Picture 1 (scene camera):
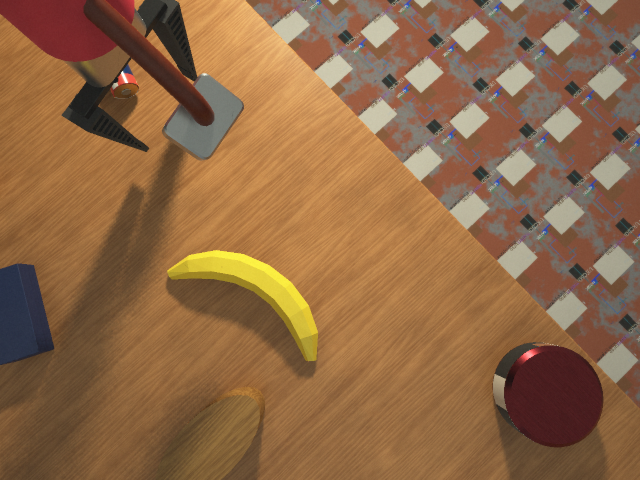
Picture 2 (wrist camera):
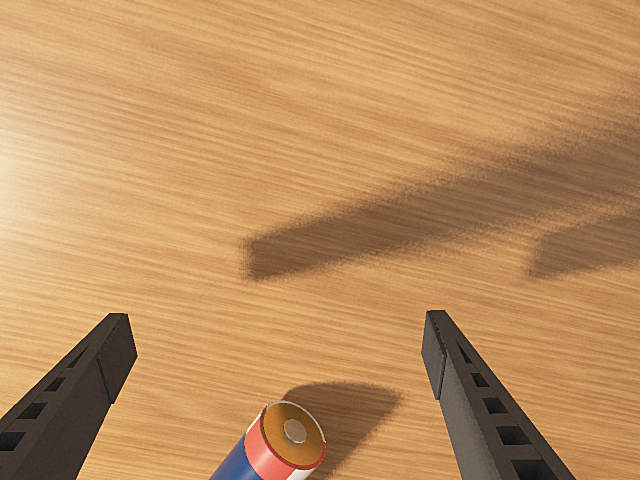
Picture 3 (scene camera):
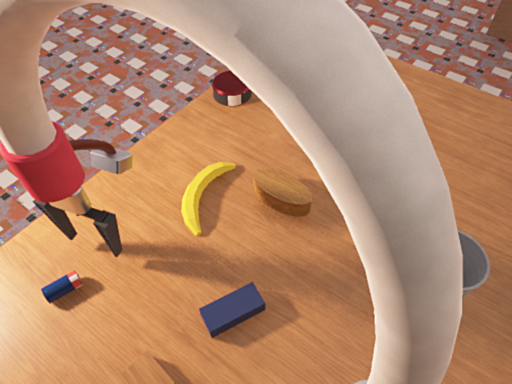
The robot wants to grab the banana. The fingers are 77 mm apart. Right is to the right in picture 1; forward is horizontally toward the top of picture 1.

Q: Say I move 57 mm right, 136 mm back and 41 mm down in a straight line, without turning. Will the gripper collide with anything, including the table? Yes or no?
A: Yes
